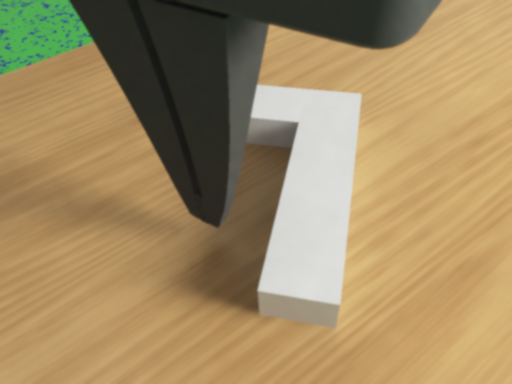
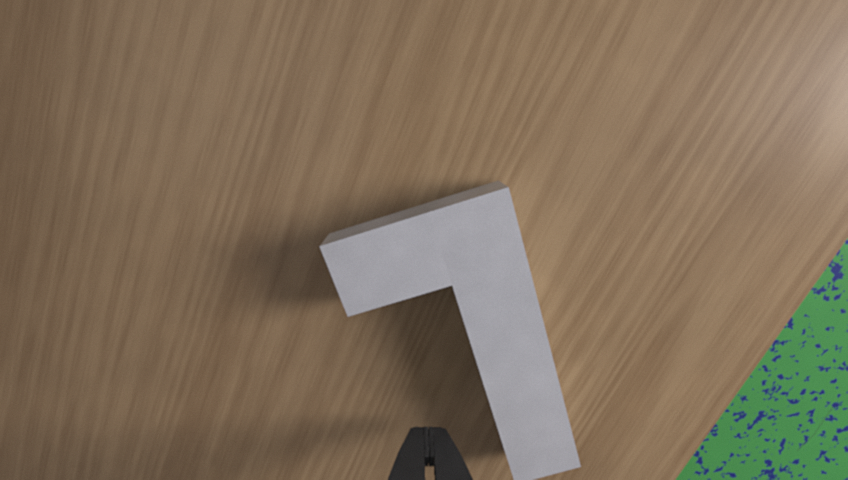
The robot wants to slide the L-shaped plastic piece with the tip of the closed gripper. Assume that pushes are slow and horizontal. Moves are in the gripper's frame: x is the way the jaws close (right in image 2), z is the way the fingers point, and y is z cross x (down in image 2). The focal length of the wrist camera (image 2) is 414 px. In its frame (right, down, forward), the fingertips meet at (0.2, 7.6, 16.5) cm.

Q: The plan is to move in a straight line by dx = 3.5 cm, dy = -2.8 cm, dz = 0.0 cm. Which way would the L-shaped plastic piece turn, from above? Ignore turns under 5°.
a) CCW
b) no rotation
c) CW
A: a

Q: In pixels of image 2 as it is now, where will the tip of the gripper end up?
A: (522, 372)

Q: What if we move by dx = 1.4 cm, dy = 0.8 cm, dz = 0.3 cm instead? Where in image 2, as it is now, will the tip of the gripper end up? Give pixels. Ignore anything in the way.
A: (460, 442)
